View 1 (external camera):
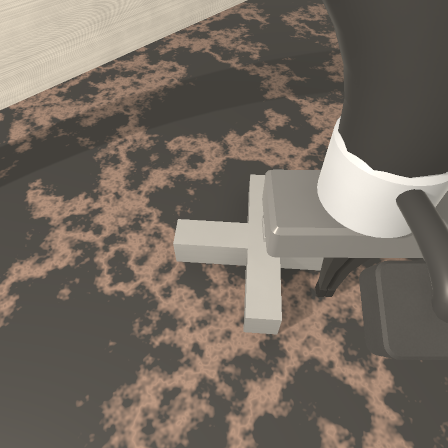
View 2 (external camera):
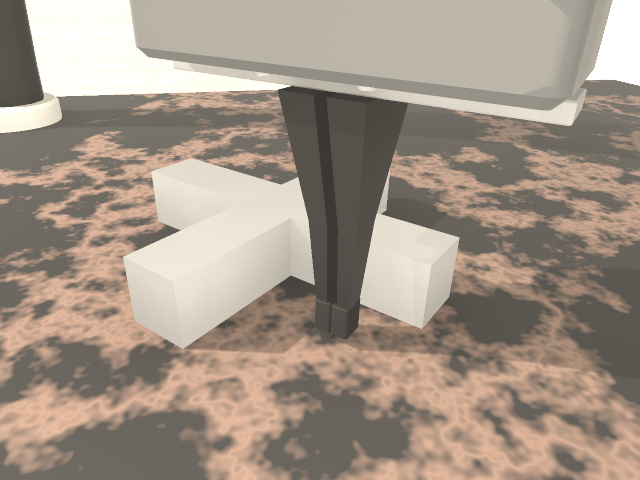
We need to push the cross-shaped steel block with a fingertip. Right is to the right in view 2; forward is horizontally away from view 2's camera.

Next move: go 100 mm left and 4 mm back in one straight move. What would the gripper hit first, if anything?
The cross-shaped steel block
